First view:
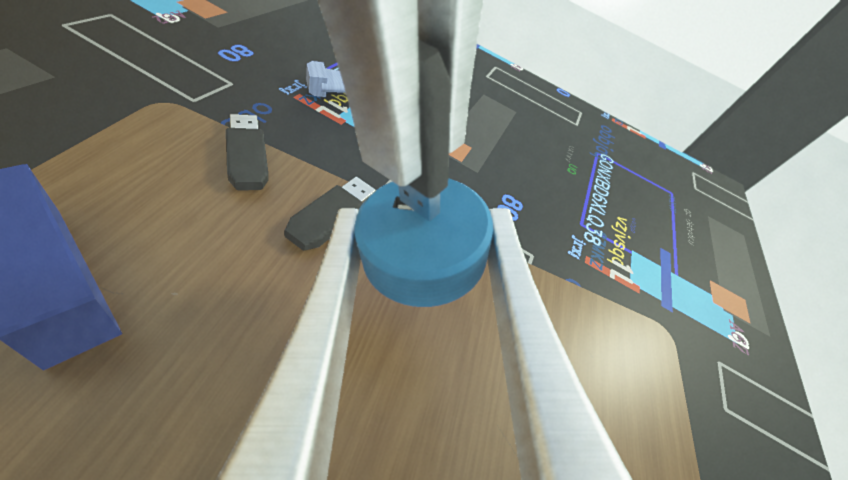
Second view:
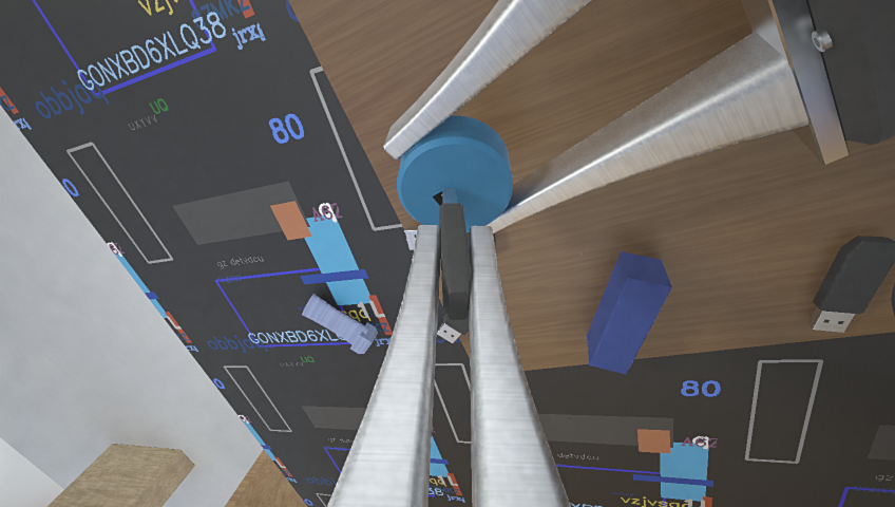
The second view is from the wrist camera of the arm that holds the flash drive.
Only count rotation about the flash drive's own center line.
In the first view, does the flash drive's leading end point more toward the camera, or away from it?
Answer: Away

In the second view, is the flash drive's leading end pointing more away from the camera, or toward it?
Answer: Away

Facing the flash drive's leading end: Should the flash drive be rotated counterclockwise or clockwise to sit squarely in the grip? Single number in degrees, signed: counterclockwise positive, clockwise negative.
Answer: 0
